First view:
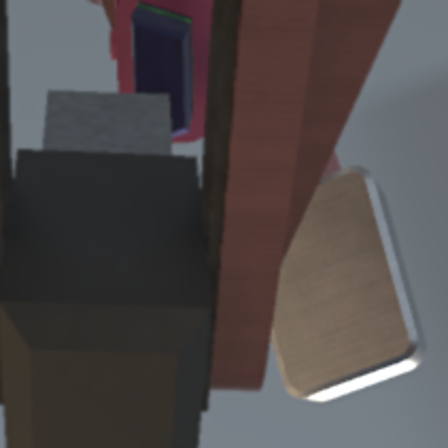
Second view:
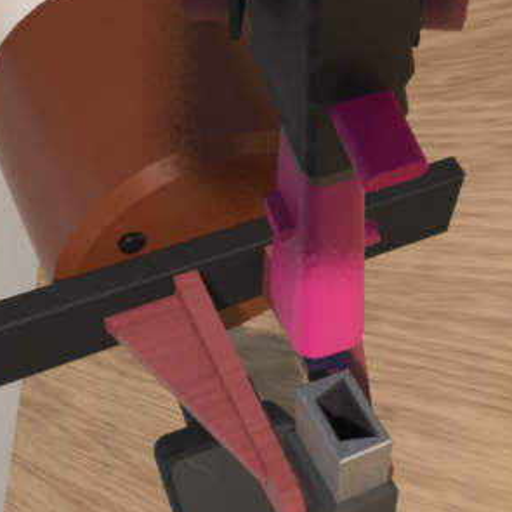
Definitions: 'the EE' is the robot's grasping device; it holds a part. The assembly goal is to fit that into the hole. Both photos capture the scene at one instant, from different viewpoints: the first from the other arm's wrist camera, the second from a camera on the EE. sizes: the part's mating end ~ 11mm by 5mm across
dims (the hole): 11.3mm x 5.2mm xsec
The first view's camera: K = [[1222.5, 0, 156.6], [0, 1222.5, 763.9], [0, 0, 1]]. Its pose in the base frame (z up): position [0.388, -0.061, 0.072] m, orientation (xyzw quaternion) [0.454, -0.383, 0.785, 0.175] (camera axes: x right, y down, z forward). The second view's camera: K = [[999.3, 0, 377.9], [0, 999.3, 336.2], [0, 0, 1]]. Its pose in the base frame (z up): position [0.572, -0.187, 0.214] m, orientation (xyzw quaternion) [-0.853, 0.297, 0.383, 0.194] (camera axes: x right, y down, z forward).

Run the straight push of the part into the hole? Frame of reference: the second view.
No. Swing the part's back end 13 degrees away from the camera, pivoting on its tip. Twist it 5 degrees counterclockwise, as seen from its back end. Shift the part 4.7 mm right and 1.1 mm away from the camera. Then push it straight in.
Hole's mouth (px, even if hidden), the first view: (106, 192)
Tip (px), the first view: (159, 86)
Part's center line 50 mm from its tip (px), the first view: (186, 14)
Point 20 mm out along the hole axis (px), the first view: (108, 92)
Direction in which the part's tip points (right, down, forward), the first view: [-0.07, 0.61, -0.79]
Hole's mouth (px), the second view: (343, 413)
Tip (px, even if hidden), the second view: (315, 344)
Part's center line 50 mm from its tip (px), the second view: (323, 123)
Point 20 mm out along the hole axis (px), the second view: (349, 334)
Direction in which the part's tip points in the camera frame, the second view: [-0.07, 0.43, 0.90]
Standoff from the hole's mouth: 18.8 mm
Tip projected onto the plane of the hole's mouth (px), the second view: (313, 418)
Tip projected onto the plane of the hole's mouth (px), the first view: (164, 179)

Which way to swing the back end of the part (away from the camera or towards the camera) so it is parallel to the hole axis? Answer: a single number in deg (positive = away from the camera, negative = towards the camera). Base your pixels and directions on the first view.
-12

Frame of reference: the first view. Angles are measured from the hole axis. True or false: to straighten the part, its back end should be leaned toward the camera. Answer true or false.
true
